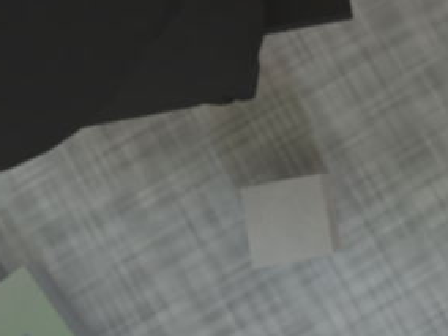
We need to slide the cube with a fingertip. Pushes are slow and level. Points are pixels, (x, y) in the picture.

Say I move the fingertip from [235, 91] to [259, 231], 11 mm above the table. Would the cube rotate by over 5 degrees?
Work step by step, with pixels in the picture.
In the picture, it goes mostly down.
The center of mass is at [293, 218].
The push's line passes left of the center of mass.
Pushing down, left of the center of mass, turns it counterclockwise.
Answer: Yes.
